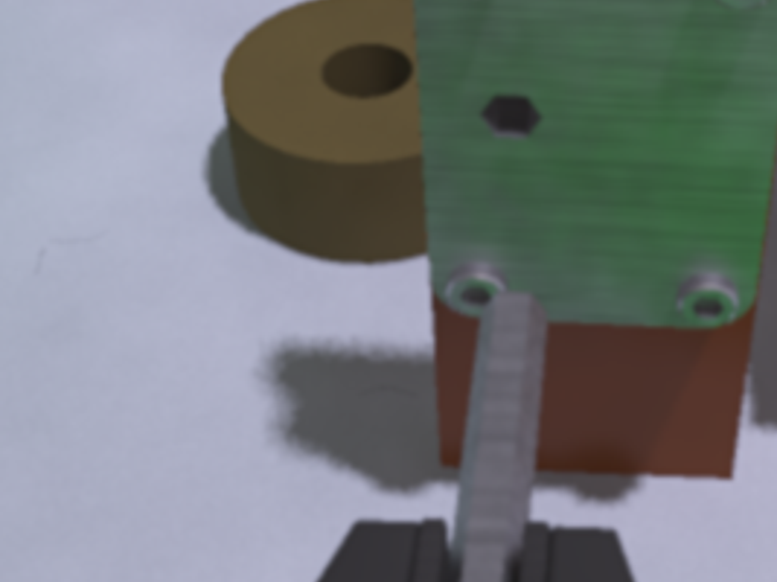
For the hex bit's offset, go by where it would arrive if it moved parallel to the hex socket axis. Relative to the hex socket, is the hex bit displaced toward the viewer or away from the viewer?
Toward the viewer
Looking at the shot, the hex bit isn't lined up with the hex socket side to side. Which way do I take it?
Left
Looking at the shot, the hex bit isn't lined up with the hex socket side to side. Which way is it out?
Right
